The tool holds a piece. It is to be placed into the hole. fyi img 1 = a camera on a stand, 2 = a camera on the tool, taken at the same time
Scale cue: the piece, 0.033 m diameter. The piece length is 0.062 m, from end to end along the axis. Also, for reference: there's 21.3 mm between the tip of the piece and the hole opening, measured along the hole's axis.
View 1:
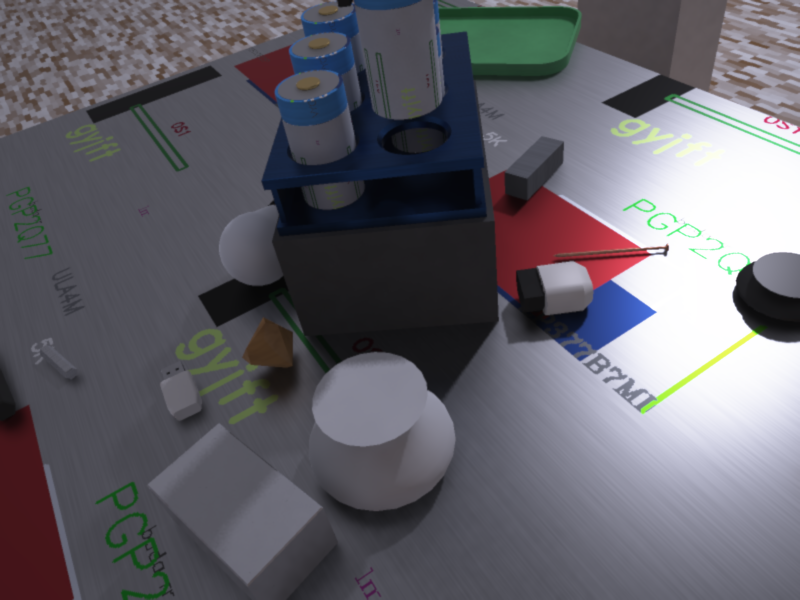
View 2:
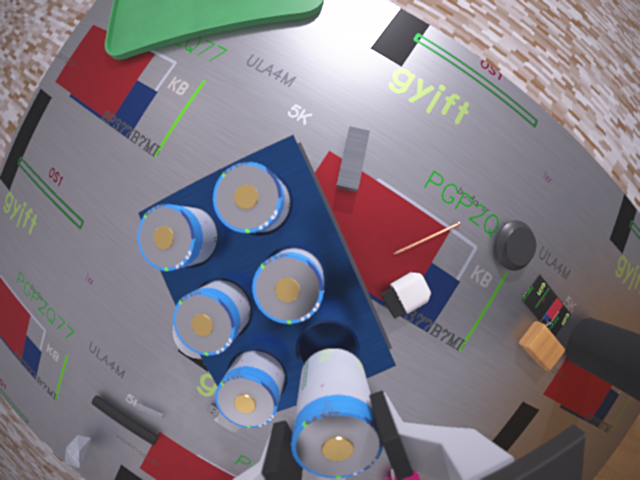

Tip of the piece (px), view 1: [407, 102]
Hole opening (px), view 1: [414, 134]
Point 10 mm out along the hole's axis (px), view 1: [411, 116]
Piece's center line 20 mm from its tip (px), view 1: [401, 61]
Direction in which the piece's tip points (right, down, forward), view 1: [0.13, 0.72, 0.69]
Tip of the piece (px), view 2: [332, 376]
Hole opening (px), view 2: [327, 350]
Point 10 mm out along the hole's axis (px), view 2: [327, 357]
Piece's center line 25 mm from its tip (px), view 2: [334, 400]
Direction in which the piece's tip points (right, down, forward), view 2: [0.00, 0.00, 1.00]
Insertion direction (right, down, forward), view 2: [0.00, 0.00, 1.00]
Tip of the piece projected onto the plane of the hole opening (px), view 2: [331, 361]
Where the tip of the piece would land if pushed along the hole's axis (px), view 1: [412, 142]

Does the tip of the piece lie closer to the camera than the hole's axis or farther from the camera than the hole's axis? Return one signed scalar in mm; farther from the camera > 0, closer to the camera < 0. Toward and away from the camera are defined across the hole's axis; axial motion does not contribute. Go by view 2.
7.1

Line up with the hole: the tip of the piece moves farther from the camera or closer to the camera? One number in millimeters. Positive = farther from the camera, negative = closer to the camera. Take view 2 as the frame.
-7.1
